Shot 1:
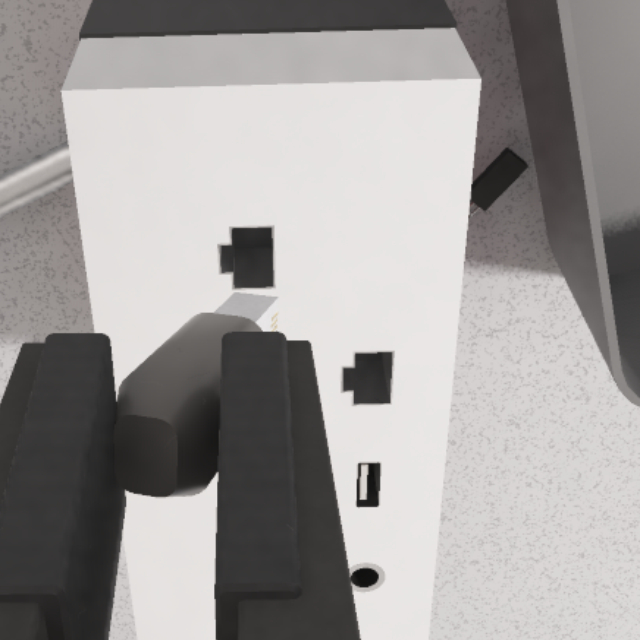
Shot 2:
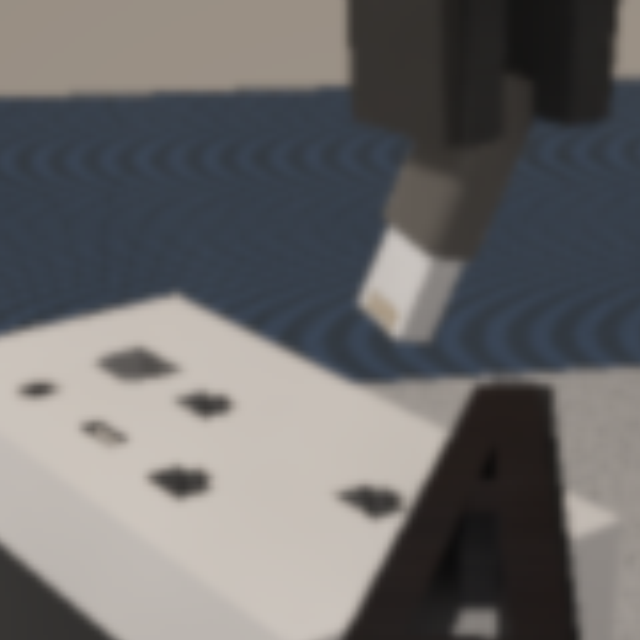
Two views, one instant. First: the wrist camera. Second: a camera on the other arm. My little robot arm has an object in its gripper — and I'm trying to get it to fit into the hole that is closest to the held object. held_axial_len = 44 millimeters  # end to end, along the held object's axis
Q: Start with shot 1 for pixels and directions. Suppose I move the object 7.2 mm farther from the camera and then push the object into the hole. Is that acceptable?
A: Not yet. Swing the object's rear end 16° right and 14° farther from the camera, pivoting on its tip. Then make that move, and slide it straight in.
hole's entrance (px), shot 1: x=252, y=258
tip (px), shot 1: x=256, y=331
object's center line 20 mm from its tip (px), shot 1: x=213, y=379
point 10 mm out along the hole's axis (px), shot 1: x=253, y=286
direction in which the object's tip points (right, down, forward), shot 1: [0.26, -0.35, 0.90]
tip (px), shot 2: x=393, y=323
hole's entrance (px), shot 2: x=370, y=501
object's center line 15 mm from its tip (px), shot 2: x=428, y=240
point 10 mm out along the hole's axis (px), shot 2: x=369, y=449
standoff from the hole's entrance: 35.1 mm
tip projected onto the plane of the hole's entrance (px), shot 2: x=393, y=517
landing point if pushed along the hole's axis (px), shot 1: x=254, y=222
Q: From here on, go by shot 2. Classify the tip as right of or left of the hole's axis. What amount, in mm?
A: 4.0 mm right
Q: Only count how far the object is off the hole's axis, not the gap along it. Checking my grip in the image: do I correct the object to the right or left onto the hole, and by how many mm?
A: Left, 4.0 mm
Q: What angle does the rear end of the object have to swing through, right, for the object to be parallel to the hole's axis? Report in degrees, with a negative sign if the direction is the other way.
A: -21
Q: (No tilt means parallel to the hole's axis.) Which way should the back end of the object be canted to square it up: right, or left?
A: It should be canted left.
